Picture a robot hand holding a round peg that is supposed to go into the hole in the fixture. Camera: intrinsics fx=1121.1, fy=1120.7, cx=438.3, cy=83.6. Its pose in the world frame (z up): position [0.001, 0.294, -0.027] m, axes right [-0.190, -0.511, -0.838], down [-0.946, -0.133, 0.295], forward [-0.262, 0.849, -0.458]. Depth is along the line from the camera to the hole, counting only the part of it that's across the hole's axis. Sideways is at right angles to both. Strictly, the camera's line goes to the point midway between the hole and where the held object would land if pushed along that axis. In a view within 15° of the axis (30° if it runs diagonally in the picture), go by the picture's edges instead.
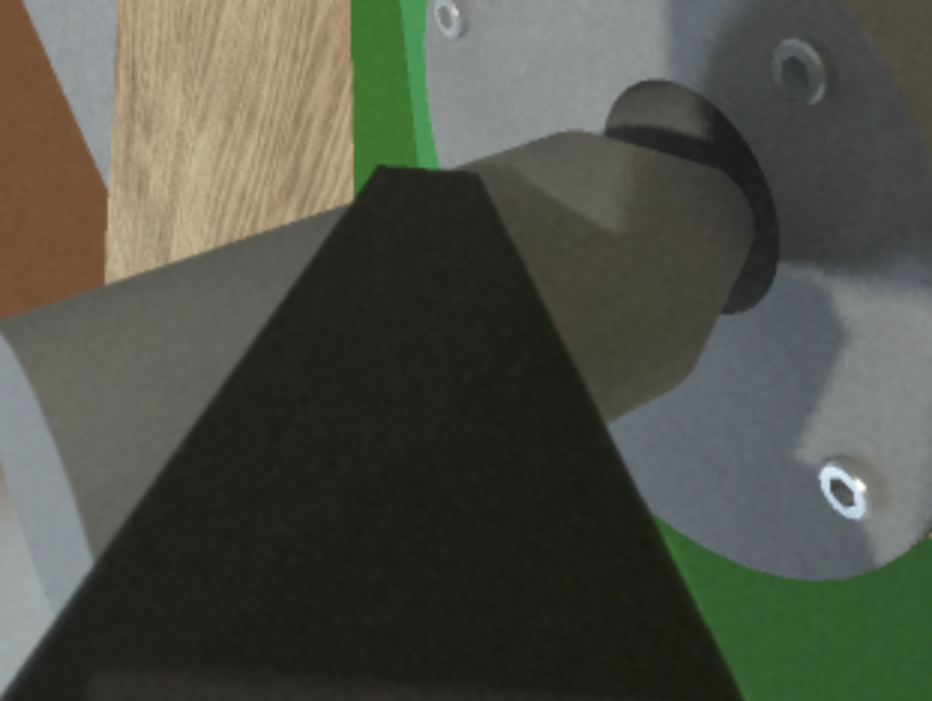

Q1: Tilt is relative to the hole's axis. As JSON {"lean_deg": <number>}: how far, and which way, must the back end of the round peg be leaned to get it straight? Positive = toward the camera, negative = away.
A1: {"lean_deg": -6}
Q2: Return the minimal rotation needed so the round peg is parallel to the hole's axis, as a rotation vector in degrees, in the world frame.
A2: [-4, -4, 0]
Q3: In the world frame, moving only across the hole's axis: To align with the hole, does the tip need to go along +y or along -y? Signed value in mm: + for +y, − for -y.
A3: +5.5
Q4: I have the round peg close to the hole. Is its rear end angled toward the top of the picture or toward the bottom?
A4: Top
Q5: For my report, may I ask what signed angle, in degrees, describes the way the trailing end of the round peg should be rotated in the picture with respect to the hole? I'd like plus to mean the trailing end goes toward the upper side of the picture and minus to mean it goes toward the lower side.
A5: -2°
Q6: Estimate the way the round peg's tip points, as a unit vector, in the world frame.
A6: [-0.08, 0.07, -0.99]
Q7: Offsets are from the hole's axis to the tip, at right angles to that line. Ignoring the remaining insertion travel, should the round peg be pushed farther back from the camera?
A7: Yes.
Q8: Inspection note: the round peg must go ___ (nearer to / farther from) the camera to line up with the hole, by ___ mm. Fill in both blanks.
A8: Farther from, 4.6 mm
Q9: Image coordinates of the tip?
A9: (714, 214)
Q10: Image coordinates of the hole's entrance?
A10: (683, 197)
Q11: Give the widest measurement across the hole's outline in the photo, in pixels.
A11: 253
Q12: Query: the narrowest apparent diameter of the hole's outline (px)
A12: 149
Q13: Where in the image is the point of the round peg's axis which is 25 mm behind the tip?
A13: (539, 289)
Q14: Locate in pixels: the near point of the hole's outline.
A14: (757, 161)
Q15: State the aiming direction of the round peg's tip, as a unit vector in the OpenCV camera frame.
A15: [0.81, -0.23, 0.54]
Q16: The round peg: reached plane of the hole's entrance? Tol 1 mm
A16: Yes
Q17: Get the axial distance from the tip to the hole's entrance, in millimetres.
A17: 0.7
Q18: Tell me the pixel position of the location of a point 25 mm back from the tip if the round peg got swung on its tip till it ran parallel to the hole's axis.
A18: (530, 302)
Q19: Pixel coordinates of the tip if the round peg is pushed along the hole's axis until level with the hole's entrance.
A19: (719, 212)
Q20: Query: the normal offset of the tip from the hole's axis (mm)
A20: 5.5
